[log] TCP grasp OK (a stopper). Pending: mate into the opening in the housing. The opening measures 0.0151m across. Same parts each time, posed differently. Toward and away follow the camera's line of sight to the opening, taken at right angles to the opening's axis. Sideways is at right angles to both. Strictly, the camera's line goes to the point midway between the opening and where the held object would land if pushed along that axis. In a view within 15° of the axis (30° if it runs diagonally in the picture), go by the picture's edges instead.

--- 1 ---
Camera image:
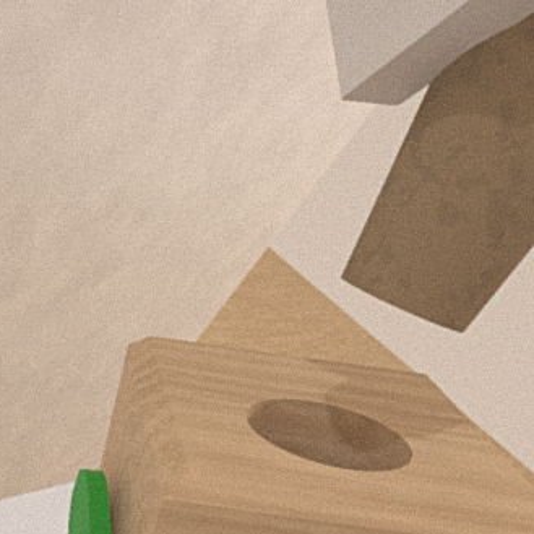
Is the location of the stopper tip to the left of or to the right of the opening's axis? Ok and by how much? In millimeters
right, 1.8 mm
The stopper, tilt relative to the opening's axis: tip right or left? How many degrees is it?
left, 11 degrees
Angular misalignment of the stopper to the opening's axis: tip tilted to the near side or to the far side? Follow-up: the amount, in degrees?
near side, 9 degrees
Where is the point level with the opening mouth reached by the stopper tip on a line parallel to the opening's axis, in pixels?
[347, 437]
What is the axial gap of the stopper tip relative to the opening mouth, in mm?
12.4 mm

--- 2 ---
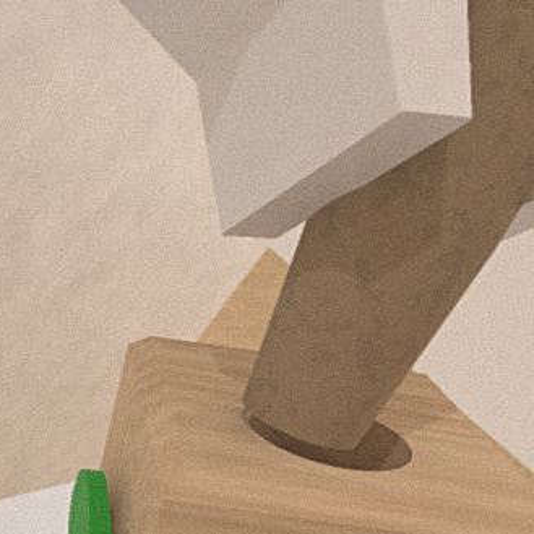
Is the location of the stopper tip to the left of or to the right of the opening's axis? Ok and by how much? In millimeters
left, 2.8 mm
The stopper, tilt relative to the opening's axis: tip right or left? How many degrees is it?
left, 7 degrees
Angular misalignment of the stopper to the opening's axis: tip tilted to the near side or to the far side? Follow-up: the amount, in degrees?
near side, 6 degrees
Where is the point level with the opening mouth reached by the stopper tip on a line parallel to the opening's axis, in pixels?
[294, 431]
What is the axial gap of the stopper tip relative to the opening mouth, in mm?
1.1 mm

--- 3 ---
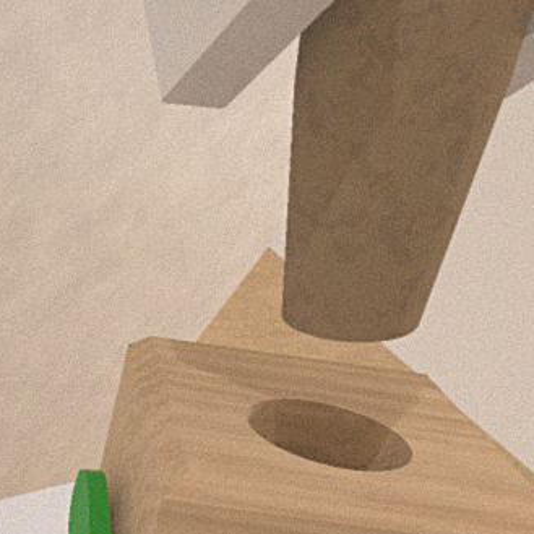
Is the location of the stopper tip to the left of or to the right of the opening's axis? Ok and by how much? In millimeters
left, 1.8 mm
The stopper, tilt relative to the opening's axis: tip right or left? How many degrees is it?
right, 8 degrees
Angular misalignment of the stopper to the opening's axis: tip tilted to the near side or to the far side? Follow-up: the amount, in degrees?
far side, 6 degrees
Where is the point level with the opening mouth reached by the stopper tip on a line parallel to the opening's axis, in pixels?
[305, 433]
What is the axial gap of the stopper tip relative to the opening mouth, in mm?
10.9 mm

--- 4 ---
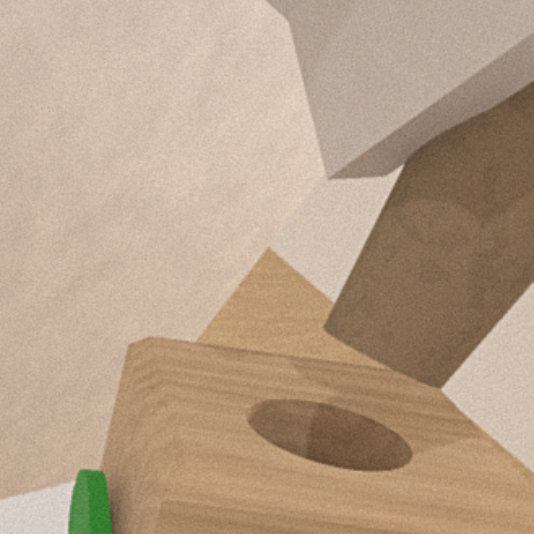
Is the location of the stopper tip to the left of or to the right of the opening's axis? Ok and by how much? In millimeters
right, 1.8 mm
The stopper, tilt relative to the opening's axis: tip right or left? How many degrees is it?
left, 12 degrees
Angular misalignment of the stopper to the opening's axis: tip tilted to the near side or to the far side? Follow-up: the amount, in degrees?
near side, 11 degrees
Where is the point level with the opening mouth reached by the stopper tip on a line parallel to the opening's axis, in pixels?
[345, 446]
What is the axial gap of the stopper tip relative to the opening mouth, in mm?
8.4 mm
